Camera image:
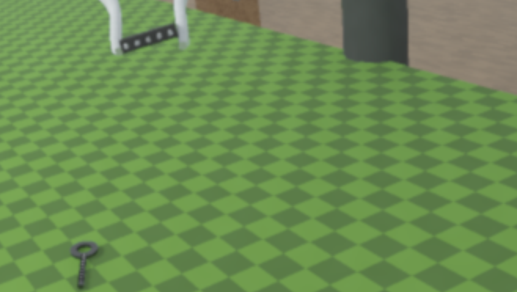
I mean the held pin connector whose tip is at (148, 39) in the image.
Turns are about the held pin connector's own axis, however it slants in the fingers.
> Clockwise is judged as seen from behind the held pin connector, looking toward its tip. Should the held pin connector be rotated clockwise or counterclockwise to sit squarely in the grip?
counterclockwise
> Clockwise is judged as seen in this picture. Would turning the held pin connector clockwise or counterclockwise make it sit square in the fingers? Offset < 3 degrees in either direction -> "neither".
clockwise
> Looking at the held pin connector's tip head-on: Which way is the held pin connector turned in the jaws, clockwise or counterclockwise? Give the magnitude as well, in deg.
counterclockwise, 11.8 degrees
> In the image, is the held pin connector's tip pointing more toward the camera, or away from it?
toward
